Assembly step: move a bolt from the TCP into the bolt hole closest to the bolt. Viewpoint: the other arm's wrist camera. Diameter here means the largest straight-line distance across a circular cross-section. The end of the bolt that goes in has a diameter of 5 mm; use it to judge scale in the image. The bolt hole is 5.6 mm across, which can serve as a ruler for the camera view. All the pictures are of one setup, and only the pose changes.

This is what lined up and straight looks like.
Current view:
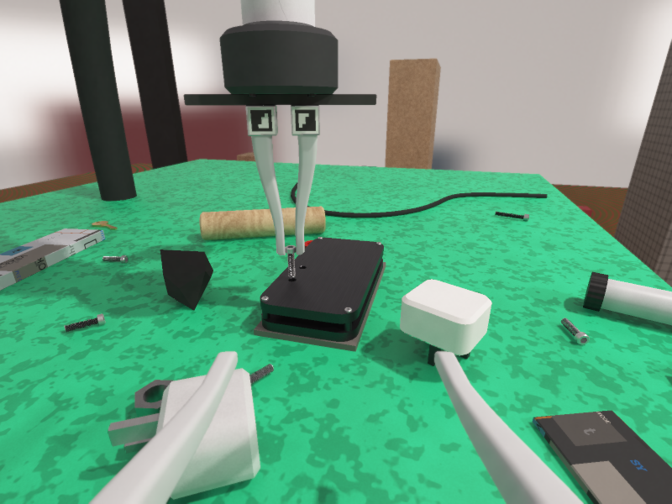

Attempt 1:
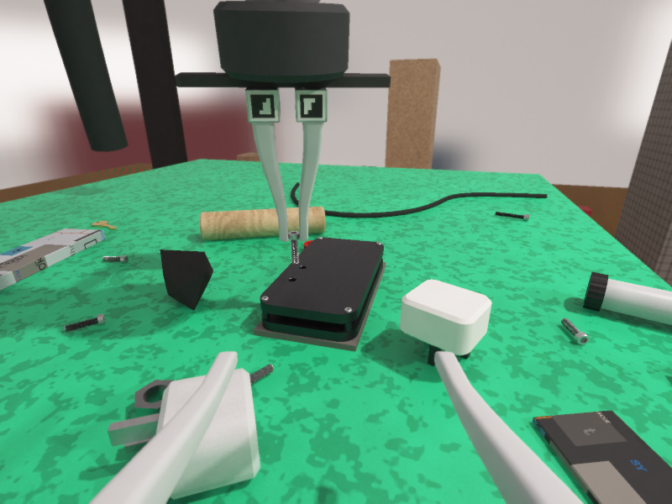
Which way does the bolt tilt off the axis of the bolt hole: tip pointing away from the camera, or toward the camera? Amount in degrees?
away, 3°
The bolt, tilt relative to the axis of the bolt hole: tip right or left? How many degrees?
0°
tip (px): [295, 262]
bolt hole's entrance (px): [292, 279]
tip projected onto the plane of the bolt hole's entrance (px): [296, 280]
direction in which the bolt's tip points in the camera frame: [0.00, 0.91, 0.42]

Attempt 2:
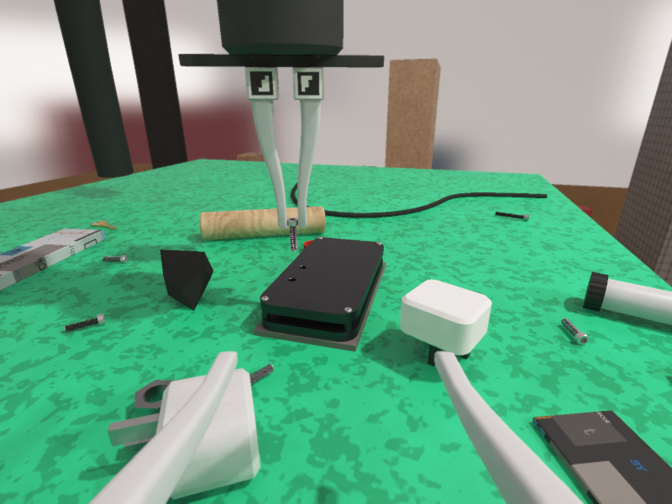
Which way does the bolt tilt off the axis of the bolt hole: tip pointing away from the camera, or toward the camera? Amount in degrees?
away, 3°
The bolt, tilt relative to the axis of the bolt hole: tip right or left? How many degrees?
0°
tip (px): [294, 249]
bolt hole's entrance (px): [292, 279]
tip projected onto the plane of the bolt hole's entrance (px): [295, 279]
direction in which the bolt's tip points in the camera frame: [0.00, 0.90, 0.43]

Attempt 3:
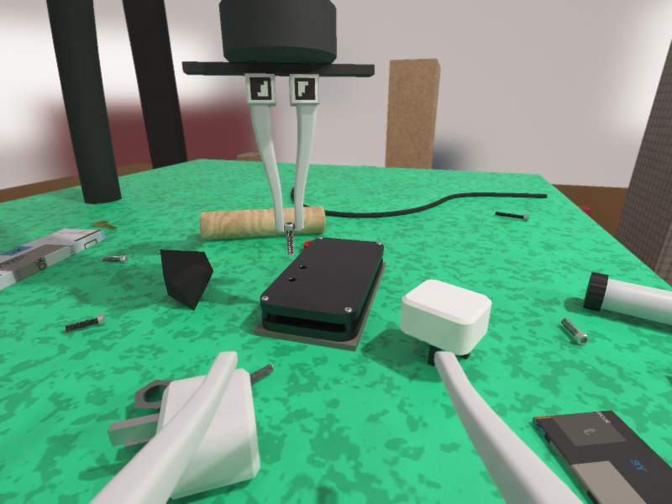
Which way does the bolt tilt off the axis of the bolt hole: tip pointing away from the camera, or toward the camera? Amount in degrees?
away, 4°
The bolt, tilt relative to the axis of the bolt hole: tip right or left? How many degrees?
0°
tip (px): [290, 253]
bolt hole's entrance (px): [292, 279]
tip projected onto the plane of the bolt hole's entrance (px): [292, 278]
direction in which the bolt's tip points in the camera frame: [0.00, 0.90, 0.43]

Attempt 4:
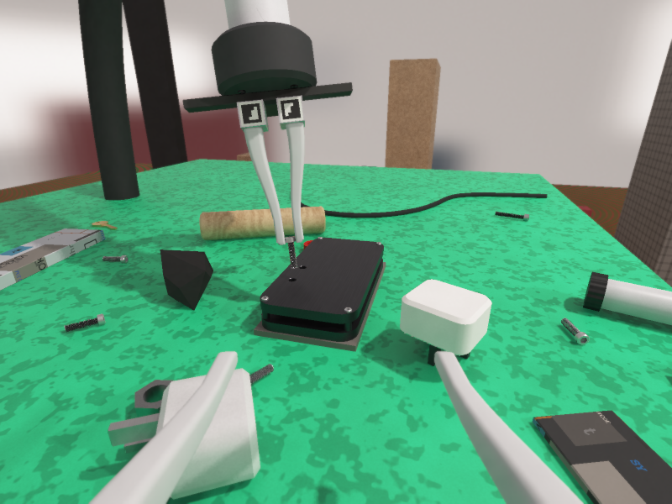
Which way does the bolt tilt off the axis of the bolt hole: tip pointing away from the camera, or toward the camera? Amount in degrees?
toward, 15°
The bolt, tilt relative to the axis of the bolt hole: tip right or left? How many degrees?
right, 5°
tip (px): [294, 267]
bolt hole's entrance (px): [292, 279]
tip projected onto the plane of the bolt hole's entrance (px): [294, 278]
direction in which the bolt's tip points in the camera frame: [0.13, 0.98, 0.13]

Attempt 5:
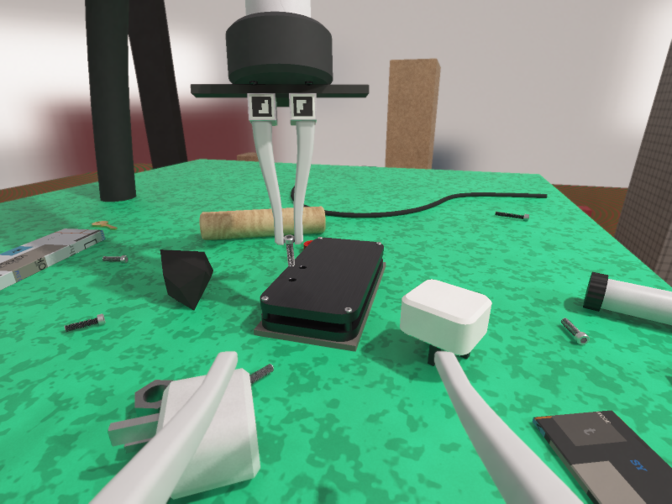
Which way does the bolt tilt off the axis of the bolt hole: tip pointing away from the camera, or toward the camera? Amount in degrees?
away, 8°
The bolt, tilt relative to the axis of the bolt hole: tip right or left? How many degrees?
right, 2°
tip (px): [291, 264]
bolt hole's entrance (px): [292, 279]
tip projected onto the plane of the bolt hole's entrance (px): [292, 278]
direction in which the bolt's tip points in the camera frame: [0.02, 0.87, 0.49]

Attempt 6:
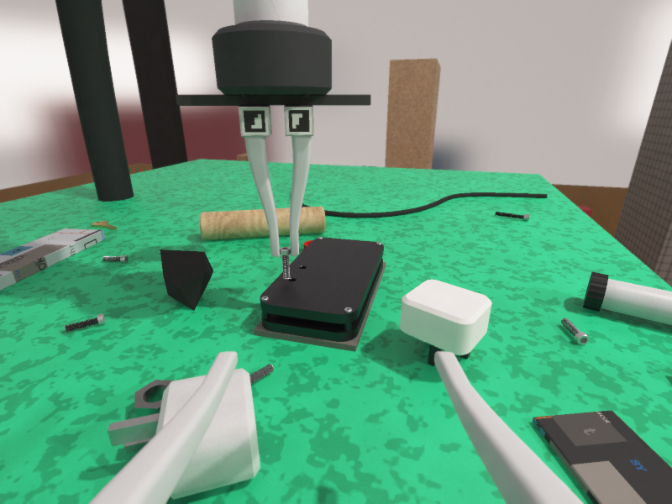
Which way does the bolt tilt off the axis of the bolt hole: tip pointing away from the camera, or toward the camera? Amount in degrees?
0°
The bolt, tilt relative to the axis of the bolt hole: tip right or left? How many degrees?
0°
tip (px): [286, 277]
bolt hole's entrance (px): [292, 279]
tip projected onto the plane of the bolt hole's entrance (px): [286, 281]
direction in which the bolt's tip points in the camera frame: [0.00, 0.93, 0.37]

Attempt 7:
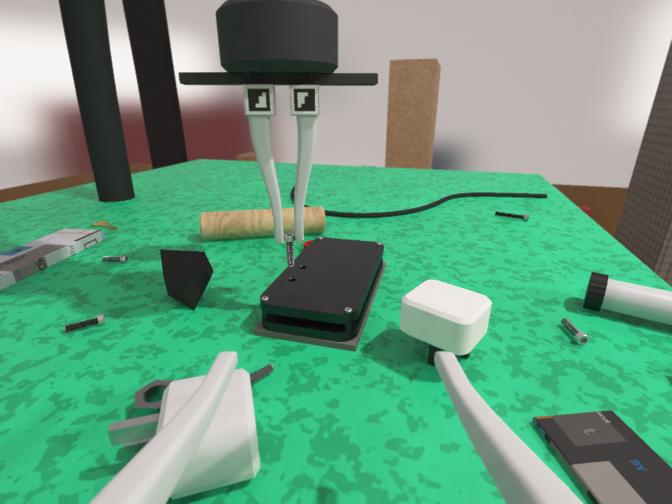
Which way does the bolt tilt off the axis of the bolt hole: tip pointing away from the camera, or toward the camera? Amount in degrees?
0°
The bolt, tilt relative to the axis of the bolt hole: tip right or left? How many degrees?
0°
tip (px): [290, 265]
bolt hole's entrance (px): [292, 279]
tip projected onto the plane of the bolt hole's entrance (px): [291, 283]
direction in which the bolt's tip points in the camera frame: [0.00, 0.93, 0.37]
